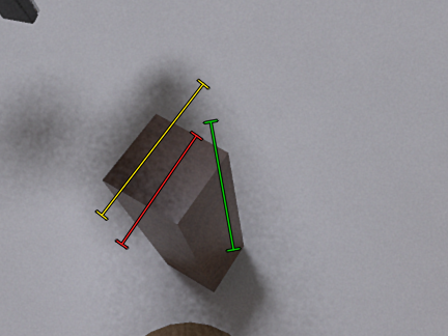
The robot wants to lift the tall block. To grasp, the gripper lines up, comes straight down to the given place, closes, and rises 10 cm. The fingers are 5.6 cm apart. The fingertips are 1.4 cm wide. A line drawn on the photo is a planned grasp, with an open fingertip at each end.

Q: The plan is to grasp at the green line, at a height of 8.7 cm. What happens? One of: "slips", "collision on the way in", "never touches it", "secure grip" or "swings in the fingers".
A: slips
